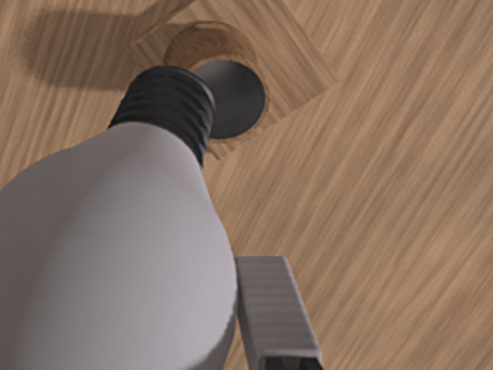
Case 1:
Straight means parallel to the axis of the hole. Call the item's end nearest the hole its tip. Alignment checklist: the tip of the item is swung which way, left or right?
right
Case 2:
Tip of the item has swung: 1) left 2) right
2
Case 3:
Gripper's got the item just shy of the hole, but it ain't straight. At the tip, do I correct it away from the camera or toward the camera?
Away
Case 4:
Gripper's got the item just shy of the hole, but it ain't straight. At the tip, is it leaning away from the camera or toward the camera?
Toward
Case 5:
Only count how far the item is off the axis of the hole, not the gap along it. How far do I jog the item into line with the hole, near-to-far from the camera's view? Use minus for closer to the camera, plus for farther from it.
+9.2 mm
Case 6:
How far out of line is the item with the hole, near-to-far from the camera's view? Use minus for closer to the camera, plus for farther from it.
-9.2 mm
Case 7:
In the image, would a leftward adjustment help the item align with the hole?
No
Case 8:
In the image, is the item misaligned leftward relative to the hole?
Yes
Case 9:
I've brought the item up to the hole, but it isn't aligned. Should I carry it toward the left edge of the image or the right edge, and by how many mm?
The right edge, 14.1 mm
